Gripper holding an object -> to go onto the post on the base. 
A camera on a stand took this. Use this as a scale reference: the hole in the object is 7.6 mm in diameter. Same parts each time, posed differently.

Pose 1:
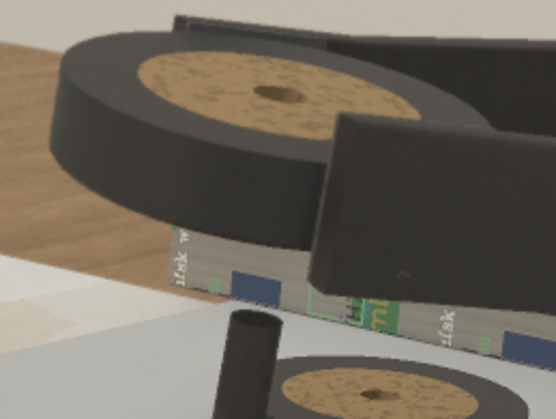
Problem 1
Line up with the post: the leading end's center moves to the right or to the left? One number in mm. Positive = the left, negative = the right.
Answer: -2.1
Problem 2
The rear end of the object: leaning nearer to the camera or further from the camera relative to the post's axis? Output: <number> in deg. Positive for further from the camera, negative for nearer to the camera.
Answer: -3
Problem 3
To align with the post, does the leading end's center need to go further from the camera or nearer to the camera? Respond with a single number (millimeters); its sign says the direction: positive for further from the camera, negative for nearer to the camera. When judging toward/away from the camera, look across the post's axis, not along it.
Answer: -3.6
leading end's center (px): (265, 178)
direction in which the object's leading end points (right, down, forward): [-0.21, 0.94, 0.26]
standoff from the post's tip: 18.3 mm

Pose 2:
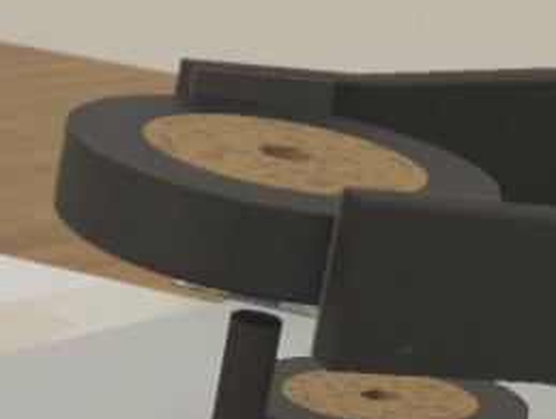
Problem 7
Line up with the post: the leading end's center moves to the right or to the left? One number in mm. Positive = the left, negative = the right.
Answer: 0.0
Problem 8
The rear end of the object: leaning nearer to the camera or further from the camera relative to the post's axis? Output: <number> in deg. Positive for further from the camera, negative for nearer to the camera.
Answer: 0
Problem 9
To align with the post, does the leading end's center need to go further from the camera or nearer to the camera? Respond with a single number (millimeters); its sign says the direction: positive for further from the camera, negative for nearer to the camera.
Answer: 0.0
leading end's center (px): (271, 238)
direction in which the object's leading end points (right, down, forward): [-0.20, 0.96, 0.20]
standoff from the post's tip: 11.3 mm

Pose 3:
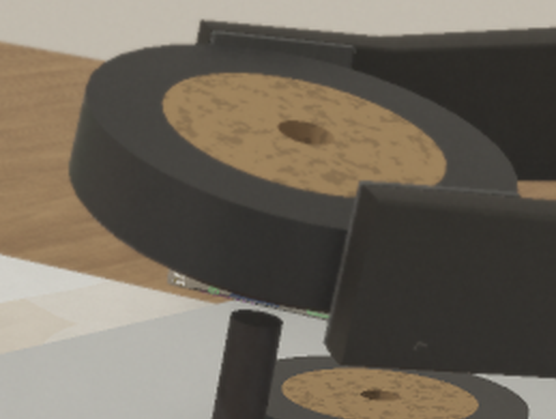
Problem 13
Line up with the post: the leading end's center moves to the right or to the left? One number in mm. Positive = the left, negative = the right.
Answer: +1.2
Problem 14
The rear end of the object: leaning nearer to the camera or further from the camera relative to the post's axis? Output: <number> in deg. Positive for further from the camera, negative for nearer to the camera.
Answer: -9
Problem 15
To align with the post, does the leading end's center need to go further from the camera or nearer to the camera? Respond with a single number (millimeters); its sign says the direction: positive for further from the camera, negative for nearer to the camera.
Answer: +0.6
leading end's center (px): (285, 213)
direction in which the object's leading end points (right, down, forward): [-0.28, 0.90, 0.34]
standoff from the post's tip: 15.2 mm

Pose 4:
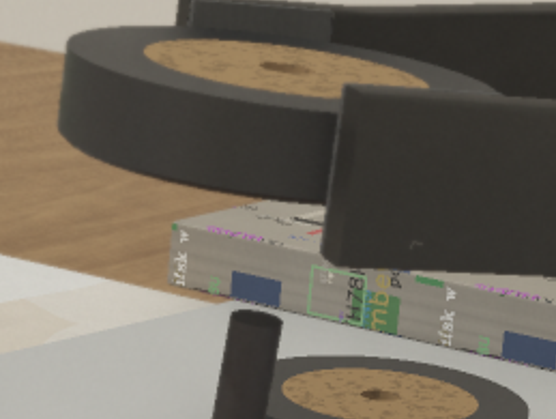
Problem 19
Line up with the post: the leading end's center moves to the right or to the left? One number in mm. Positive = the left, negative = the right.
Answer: -1.3
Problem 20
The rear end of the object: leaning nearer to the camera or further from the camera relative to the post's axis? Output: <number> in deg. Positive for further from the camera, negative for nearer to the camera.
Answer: +2
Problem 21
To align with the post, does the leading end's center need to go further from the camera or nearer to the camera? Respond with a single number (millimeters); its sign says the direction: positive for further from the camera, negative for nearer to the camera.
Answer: -3.1
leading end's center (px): (276, 155)
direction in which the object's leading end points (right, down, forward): [-0.15, 0.97, 0.18]
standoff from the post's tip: 21.9 mm

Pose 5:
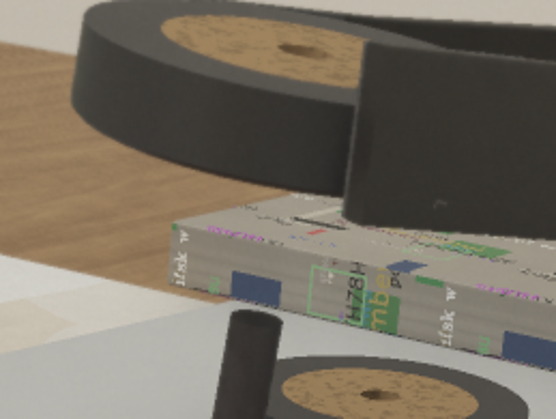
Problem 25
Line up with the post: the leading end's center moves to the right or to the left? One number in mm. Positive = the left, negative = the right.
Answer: +0.1
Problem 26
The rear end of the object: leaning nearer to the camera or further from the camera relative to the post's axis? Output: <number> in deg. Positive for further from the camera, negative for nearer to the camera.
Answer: 0
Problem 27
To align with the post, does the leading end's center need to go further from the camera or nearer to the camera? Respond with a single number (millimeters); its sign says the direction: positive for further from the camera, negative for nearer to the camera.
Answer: +0.1
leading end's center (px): (290, 138)
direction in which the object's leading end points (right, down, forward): [-0.20, 0.96, 0.20]
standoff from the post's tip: 25.2 mm

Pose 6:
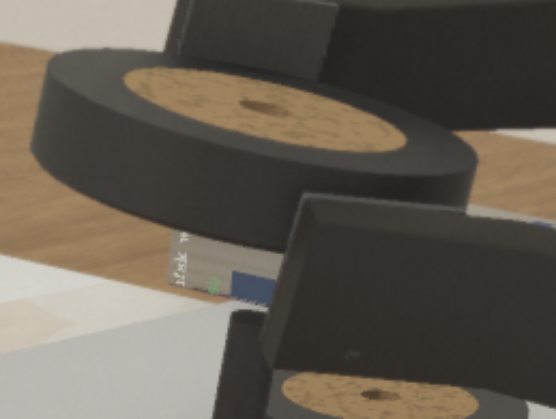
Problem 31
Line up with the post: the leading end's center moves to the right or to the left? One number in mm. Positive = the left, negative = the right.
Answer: -4.2
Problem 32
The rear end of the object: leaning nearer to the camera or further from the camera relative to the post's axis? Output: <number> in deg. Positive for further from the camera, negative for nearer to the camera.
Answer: +1
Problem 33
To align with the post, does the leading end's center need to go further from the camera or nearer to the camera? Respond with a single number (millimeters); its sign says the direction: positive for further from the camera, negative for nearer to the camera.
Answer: -1.0
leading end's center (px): (247, 193)
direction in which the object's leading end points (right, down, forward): [-0.25, 0.95, 0.18]
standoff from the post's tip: 16.5 mm

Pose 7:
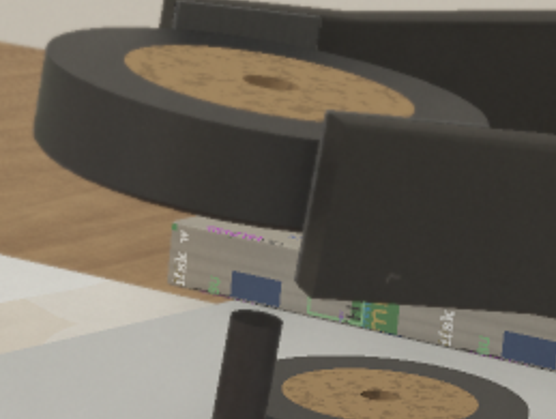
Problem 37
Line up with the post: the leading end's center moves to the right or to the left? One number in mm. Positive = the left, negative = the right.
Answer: -3.6
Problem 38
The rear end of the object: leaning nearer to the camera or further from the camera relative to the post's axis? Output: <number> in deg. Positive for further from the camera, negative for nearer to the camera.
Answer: 0
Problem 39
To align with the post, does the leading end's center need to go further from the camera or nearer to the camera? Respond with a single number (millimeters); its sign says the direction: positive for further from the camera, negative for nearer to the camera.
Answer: +3.1
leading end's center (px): (255, 170)
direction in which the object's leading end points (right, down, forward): [-0.20, 0.96, 0.20]
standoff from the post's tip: 20.9 mm

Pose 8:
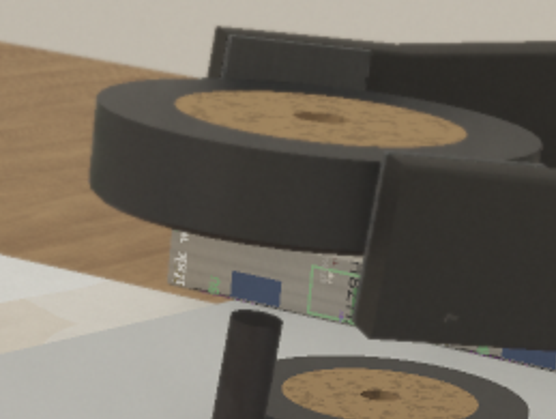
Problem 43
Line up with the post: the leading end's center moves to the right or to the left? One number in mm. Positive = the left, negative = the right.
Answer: +4.5
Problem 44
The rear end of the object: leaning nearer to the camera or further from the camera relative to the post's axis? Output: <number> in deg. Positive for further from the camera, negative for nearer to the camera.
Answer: +3
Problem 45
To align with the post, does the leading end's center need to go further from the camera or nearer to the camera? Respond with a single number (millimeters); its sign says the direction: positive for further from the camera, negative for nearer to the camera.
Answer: +5.1
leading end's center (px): (312, 206)
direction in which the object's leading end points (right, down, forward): [-0.13, 0.98, 0.16]
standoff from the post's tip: 17.9 mm
